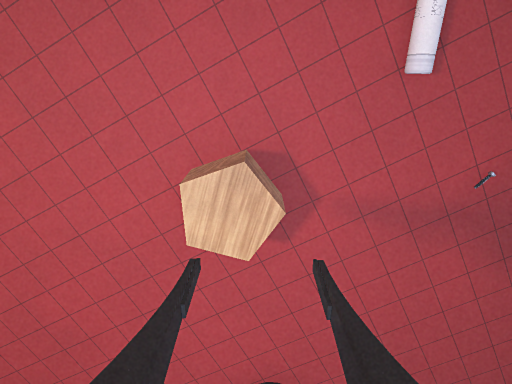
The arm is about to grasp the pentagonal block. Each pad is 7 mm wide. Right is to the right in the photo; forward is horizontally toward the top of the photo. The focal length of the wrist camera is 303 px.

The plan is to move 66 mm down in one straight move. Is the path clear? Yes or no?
Yes

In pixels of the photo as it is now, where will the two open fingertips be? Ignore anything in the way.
(216, 213) and (297, 213)

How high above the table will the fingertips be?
49 mm
